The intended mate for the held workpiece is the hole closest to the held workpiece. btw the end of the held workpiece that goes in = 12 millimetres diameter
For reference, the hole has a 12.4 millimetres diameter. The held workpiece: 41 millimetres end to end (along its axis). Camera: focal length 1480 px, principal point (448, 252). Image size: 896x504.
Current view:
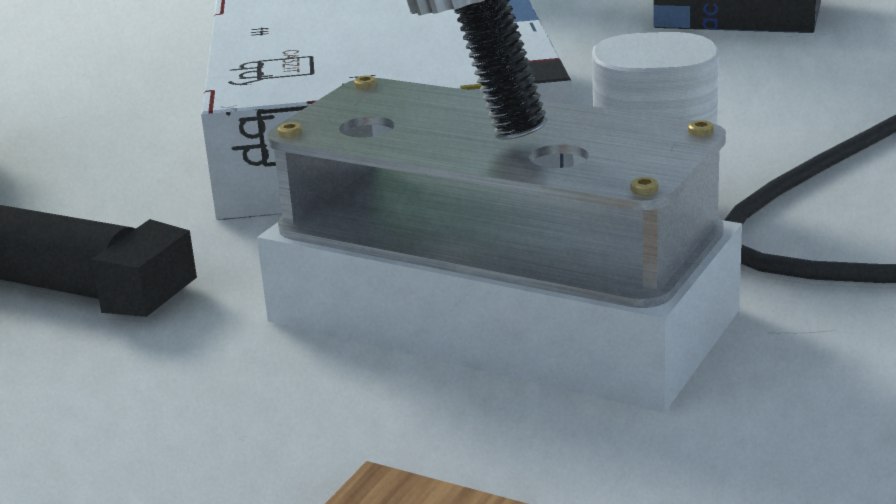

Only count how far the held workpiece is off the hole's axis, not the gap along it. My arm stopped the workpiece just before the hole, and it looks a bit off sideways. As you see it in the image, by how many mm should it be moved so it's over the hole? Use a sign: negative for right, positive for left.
-7.6 mm

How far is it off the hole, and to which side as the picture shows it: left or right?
7.6 mm to the left

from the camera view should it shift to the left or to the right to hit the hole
to the right

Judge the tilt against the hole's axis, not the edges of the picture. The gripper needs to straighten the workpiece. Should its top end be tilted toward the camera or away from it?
toward

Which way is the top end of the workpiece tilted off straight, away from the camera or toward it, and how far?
Away from the camera, 6 degrees

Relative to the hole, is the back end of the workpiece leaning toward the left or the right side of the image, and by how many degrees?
Toward the left side, 15 degrees

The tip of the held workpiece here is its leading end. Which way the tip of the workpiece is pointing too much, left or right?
It points too much to the right.

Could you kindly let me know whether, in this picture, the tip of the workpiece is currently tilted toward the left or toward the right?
The tip is tilted toward the right.

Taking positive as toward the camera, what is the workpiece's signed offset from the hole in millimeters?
-5.7 mm
